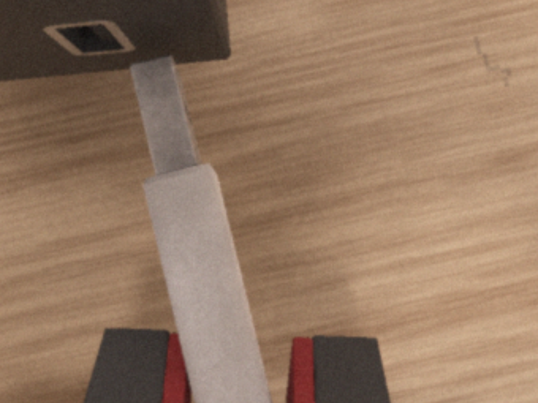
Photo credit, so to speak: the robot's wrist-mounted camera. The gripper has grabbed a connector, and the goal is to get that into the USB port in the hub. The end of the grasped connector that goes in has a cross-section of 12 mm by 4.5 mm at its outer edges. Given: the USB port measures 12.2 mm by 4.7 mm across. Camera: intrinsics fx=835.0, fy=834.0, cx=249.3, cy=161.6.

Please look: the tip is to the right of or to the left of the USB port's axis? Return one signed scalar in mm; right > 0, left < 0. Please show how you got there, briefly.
Tip at (156, 69), USB port at (92, 39)
Gap along the axis ≈ 2.4 mm
Pushed straight in, it lands at (154, 47)
Its miss has a component of 60.9 px right
Scale that way ≈ 9.51 px/mm
Offset = 60.9 / 9.51 = 6.4 mm
So: 6.4
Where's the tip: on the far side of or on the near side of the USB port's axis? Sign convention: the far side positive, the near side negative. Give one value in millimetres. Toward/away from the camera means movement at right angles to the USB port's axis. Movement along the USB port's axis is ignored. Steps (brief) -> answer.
Tip at (156, 69), USB port at (92, 39)
Gap along the axis ≈ 2.4 mm
Pushed straight in, it lands at (154, 47)
Its miss has a component of 12.0 px to the far side
Scale that way ≈ 2.09 px/mm
Offset = 12.0 / 2.09 = 5.7 mm
So: 5.7
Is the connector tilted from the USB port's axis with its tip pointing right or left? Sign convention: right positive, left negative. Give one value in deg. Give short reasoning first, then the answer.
Tip at (156, 69)
30 mm back along its center line: (220, 337)
If it were straight, that would be at (179, 344)
The difference has a component of 41.2 px right
At about 9.32 px/mm, that's 41.2 / 9.32 = 4.4 mm
Its tail end leans asin(4.4 / 30) = 8° that way, so its tip points left
So: -8
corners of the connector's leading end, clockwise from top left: (128, 63), (171, 53), (180, 73), (142, 83)
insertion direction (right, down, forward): [-0.09, -0.99, 0.07]
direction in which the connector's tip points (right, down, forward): [-0.24, -0.97, 0.07]
